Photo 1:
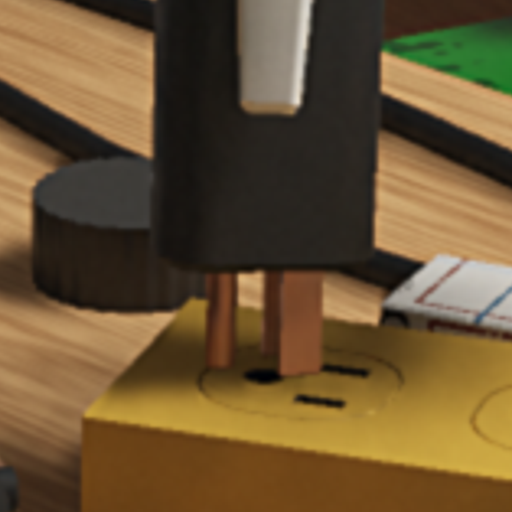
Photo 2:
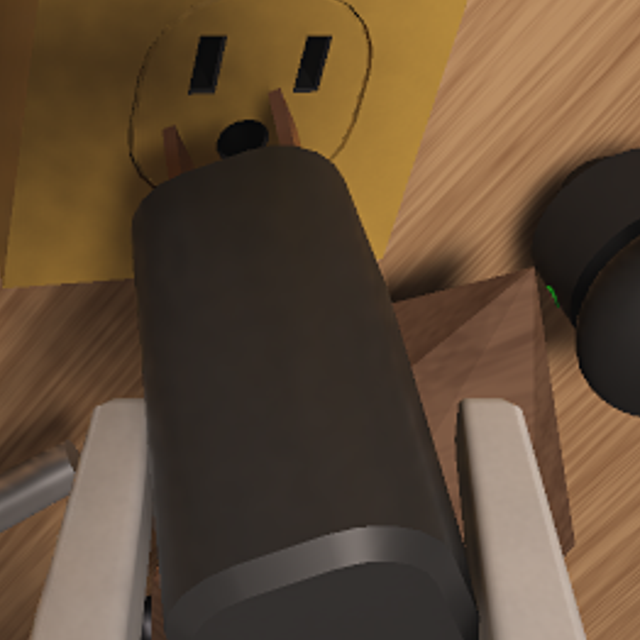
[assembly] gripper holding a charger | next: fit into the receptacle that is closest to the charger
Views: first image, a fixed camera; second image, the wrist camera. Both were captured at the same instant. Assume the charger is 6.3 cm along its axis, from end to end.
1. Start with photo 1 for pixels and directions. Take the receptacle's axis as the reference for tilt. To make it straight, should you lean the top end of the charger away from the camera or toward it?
toward
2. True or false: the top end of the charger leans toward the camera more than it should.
False
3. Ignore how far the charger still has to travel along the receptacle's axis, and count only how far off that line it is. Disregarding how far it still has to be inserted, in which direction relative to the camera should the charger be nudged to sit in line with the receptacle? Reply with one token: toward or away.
toward
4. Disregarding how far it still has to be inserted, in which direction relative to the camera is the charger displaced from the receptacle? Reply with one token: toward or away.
away
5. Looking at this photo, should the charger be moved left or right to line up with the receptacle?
It should be moved right.
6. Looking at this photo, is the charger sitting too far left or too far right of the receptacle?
It's sitting too far left.
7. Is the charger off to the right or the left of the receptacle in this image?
The left
